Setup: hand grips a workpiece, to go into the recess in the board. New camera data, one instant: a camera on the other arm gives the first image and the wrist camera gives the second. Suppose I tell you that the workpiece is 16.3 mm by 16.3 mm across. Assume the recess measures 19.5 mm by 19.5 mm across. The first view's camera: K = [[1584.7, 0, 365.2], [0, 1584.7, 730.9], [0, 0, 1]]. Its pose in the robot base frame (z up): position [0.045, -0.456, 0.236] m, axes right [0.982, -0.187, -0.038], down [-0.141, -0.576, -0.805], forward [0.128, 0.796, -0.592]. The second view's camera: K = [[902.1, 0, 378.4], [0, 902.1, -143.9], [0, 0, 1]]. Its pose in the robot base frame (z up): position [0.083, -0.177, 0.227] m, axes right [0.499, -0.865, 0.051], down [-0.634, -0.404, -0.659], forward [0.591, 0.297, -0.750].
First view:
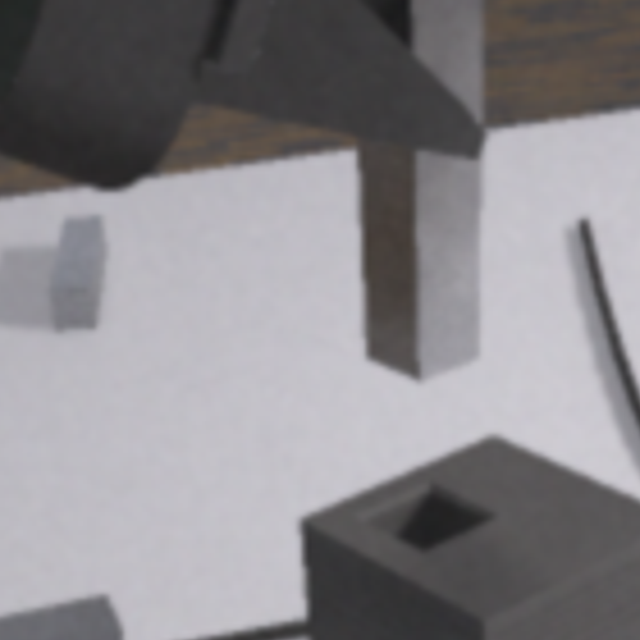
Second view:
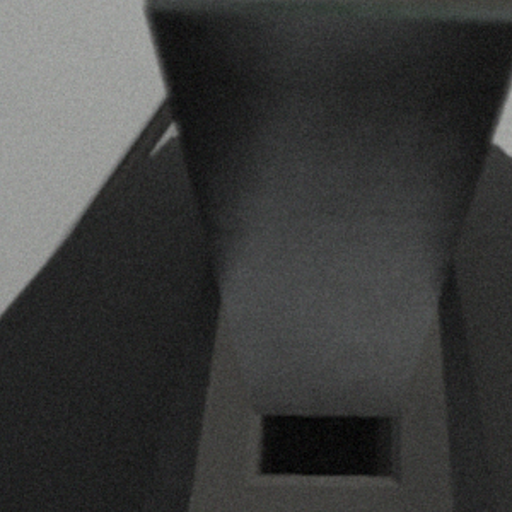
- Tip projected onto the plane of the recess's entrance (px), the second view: (326, 398)
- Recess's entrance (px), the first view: (426, 515)
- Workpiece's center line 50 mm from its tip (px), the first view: (417, 99)
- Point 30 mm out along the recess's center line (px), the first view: (424, 384)
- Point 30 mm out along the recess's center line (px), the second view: (328, 345)
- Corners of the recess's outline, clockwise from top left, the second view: (266, 323), (391, 325), (392, 475), (254, 473)
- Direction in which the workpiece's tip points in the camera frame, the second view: [-0.05, 0.66, 0.75]
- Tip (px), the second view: (329, 336)
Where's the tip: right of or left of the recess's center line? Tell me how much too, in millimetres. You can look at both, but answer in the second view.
Right, 0.1 mm
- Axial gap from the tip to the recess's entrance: 35.4 mm
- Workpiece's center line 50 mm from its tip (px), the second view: (335, 169)
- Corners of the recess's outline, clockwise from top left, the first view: (362, 515), (429, 485), (491, 515), (423, 547)
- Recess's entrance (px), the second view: (326, 395)
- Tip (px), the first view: (422, 359)
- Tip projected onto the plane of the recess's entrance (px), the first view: (425, 516)
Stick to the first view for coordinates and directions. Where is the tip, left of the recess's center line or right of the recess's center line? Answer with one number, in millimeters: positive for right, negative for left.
-0.2
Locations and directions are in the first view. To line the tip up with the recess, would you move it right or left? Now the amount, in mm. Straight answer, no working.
Right, 0.2 mm
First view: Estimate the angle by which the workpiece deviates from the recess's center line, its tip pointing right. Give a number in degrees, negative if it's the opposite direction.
0
